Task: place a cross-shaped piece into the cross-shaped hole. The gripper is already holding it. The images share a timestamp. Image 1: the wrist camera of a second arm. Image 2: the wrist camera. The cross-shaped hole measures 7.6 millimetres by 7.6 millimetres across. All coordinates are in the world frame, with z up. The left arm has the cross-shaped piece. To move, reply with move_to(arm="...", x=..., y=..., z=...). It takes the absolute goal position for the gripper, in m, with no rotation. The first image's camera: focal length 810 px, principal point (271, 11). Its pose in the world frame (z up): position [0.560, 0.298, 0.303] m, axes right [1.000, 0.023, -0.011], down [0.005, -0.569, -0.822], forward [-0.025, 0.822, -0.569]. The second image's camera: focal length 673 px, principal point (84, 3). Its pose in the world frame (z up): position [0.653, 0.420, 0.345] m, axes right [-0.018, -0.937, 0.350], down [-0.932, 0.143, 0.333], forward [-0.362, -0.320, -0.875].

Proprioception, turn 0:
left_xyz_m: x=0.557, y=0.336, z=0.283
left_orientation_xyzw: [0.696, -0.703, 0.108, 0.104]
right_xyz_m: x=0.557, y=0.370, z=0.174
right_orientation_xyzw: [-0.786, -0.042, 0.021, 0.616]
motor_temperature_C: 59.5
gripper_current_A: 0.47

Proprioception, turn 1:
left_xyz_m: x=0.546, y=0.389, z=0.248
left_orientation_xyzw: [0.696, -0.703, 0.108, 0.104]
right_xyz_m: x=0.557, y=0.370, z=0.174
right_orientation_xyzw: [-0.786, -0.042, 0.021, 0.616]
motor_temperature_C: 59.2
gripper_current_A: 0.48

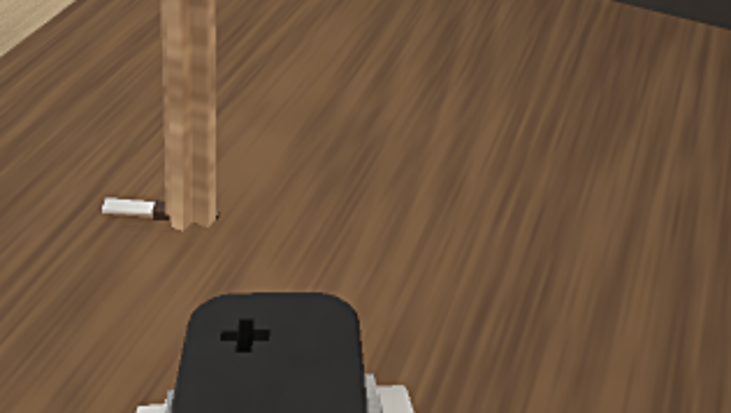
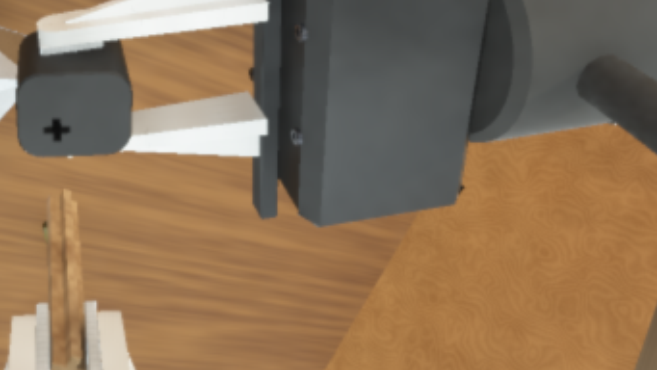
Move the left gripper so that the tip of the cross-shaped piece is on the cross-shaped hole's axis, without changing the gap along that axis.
move_to(arm="left", x=0.553, y=0.390, z=0.248)

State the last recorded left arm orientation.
[0.696, -0.703, 0.108, 0.104]
